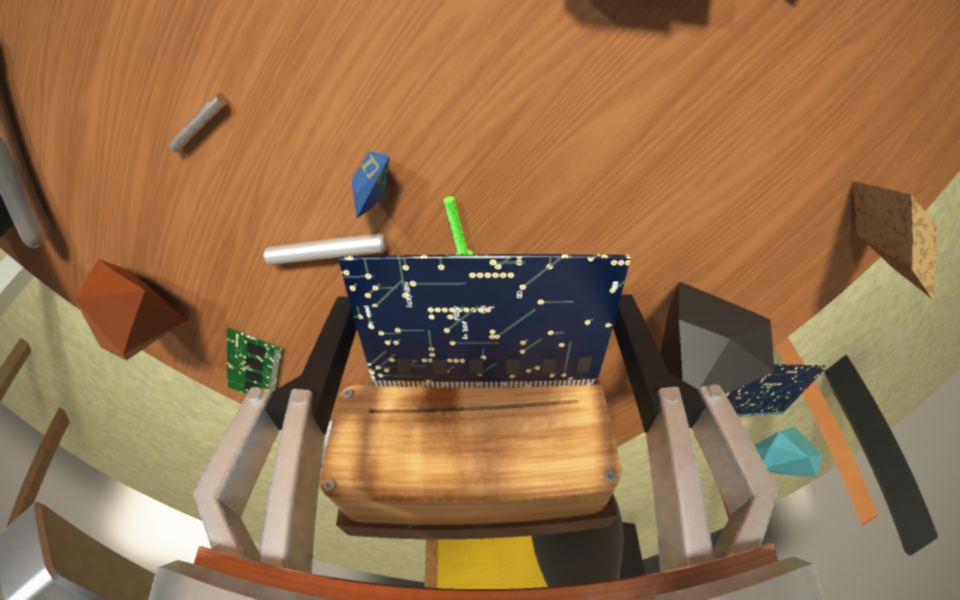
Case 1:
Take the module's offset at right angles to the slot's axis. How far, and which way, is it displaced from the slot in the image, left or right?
6.5 mm right
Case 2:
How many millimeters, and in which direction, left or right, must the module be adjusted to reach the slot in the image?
6.5 mm, left
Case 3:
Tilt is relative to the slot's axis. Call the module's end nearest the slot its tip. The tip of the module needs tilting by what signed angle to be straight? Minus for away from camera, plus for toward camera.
-2°
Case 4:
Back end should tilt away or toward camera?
toward
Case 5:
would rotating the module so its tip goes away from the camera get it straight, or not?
yes
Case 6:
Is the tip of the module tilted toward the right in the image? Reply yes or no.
no
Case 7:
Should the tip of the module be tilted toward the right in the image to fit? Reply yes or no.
yes
